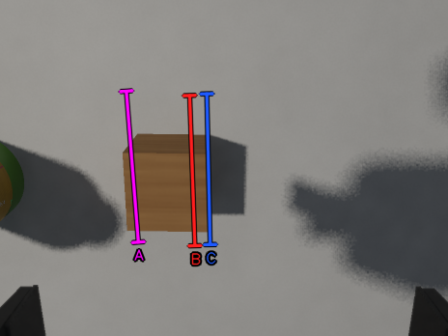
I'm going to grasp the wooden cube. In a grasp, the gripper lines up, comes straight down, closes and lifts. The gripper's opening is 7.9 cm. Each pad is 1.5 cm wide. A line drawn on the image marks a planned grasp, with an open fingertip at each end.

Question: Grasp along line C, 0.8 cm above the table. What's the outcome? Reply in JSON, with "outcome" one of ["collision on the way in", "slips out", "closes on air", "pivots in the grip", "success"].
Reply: {"outcome": "success"}
